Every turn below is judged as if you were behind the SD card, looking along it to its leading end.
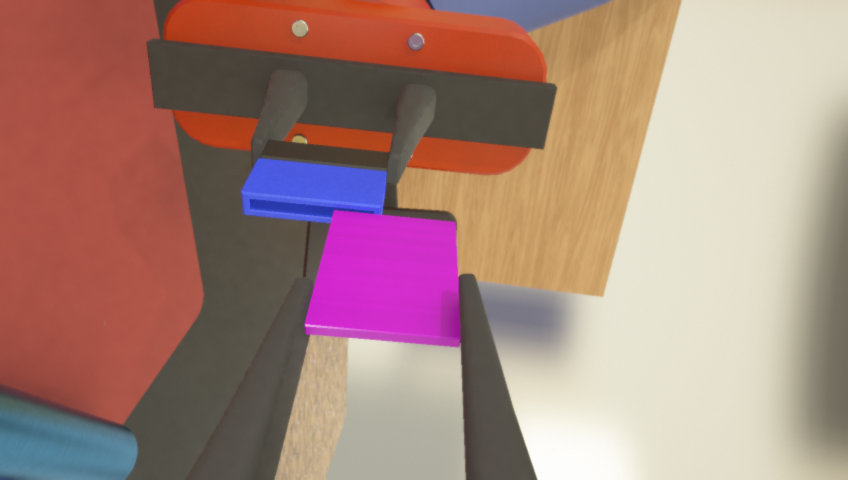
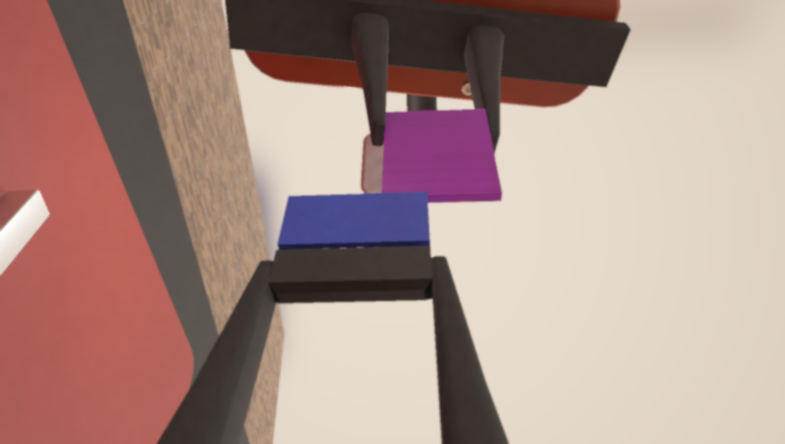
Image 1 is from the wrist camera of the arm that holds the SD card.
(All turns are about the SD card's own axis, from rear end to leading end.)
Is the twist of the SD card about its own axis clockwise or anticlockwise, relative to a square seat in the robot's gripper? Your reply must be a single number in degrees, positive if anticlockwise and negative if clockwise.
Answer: -9
